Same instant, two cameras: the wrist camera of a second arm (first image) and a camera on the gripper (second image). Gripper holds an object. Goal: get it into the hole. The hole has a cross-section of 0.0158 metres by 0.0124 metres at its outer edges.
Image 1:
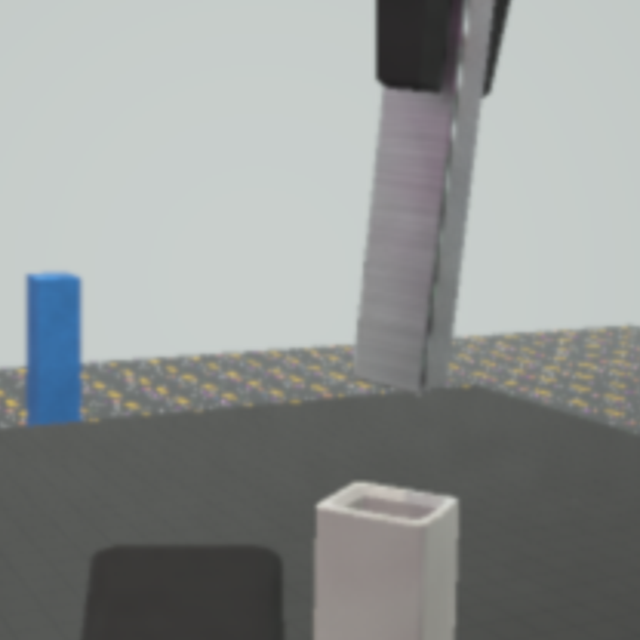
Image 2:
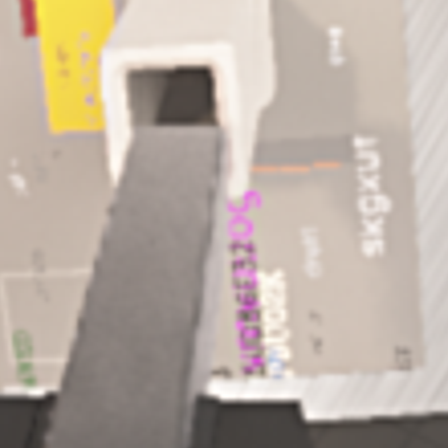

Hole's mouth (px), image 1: (388, 501)
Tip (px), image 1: (399, 382)
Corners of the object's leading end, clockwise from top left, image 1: (354, 379), (379, 371), (443, 386), (420, 395)
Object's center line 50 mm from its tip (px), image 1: (429, 115)
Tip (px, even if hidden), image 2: (180, 180)
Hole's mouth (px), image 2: (172, 125)
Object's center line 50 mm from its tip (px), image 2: (138, 399)
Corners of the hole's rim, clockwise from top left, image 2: (121, 72), (212, 66), (223, 177), (133, 182)
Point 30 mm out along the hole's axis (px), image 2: (148, 203)
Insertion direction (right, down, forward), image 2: [-0.01, -0.21, 0.98]
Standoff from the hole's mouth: 22.2 mm
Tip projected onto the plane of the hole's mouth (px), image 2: (195, 125)
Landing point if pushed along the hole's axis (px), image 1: (395, 497)
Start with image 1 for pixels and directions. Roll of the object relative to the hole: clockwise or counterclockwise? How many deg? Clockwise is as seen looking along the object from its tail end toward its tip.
Clockwise, 4.2°
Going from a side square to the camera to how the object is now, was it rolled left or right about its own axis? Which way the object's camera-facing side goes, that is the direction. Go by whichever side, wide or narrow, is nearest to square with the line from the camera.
Left
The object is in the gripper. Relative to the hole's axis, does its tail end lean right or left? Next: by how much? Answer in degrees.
Right, 4.7°
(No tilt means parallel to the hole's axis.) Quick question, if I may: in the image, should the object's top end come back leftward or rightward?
It should come back 4.7° leftward.
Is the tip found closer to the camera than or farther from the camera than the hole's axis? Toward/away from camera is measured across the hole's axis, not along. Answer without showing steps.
Farther
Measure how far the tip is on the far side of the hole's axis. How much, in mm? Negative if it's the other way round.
2.9
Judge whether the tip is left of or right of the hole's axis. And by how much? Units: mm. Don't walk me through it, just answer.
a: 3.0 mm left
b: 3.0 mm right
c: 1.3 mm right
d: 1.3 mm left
c
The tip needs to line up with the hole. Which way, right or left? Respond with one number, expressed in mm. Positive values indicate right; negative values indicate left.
-1.3
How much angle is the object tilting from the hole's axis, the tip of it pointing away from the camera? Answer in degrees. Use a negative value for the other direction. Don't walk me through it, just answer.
2.0
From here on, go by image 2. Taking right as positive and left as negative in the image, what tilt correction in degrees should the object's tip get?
1.8°
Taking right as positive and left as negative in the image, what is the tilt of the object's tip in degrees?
-1.8°
